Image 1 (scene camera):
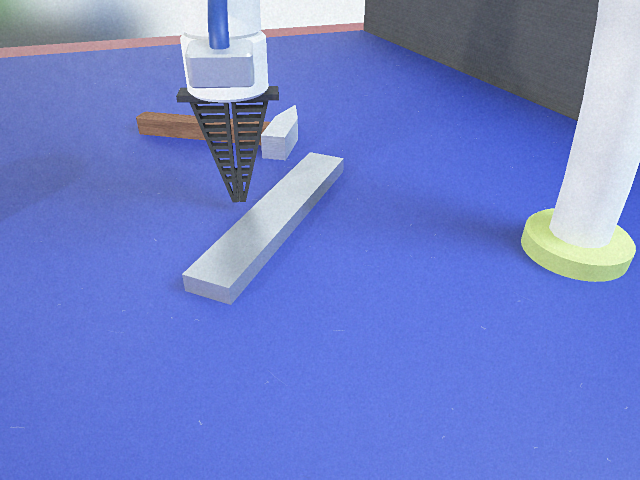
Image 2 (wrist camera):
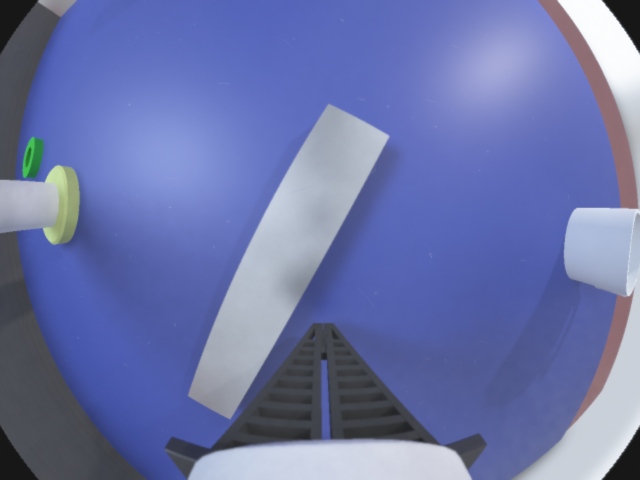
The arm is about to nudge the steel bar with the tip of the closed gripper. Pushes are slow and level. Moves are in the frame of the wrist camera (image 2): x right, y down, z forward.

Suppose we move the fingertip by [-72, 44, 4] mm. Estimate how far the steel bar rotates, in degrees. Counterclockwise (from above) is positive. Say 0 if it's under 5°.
-10
